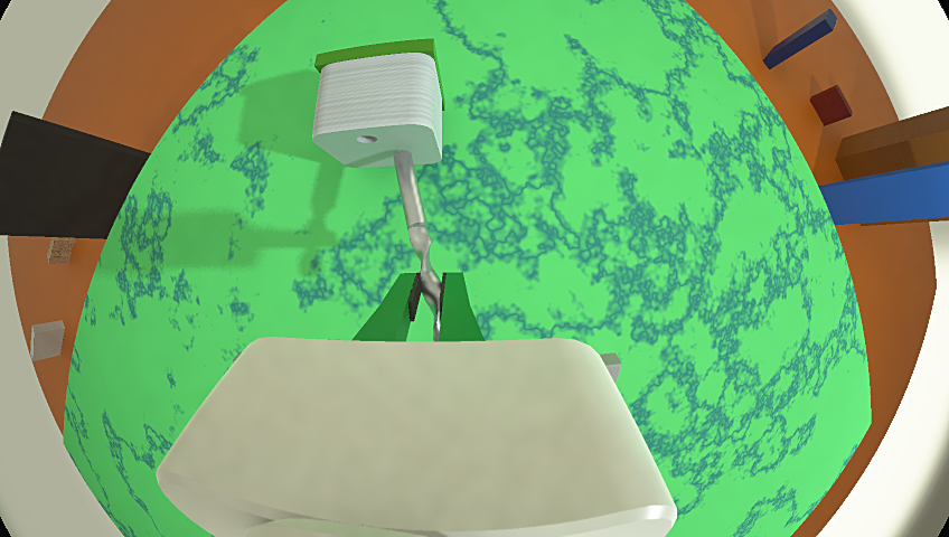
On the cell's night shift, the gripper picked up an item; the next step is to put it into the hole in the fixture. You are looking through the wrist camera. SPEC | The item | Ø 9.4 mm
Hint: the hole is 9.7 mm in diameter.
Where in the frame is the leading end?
(402, 154)
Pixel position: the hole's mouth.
(367, 139)
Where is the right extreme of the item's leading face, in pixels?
(409, 154)
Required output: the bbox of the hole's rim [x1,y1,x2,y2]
[356, 135, 377, 142]
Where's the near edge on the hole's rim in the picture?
(366, 135)
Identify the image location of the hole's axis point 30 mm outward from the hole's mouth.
(364, 202)
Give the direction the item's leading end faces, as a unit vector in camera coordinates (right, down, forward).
[-0.26, -0.93, 0.25]
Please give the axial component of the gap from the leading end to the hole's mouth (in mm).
3
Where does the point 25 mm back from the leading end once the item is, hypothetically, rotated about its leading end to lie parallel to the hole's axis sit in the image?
(401, 203)
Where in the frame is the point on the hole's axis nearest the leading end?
(366, 145)
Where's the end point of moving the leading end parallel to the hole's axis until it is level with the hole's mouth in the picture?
(402, 149)
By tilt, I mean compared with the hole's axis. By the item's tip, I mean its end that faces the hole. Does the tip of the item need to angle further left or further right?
Further right
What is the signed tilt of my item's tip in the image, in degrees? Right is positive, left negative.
-9°
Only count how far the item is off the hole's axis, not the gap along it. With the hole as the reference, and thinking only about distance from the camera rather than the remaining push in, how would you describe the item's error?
Further from the camera than the target
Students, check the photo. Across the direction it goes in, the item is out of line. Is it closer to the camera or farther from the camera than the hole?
Farther
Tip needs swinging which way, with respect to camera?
Toward the camera.
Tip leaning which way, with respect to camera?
Away from the camera.
